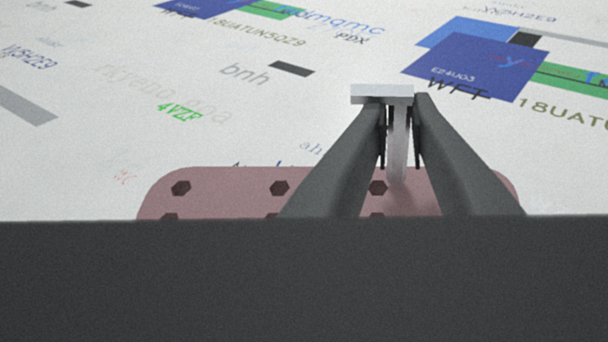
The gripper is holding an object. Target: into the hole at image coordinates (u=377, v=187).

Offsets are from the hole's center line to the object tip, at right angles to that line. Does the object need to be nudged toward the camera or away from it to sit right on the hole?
Toward it

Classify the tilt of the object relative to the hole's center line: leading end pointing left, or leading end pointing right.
Left

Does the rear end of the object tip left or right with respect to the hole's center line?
Right

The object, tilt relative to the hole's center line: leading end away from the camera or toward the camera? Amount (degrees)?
Toward, 1.8°

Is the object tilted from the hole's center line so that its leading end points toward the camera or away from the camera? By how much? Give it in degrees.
Toward, 1.8°
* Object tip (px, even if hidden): (396, 179)
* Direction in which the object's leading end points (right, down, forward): [-0.03, 0.71, 0.70]

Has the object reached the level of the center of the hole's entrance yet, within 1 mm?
No
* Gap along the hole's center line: 0.5 cm
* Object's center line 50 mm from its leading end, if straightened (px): (396, 100)
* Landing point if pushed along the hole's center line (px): (395, 184)
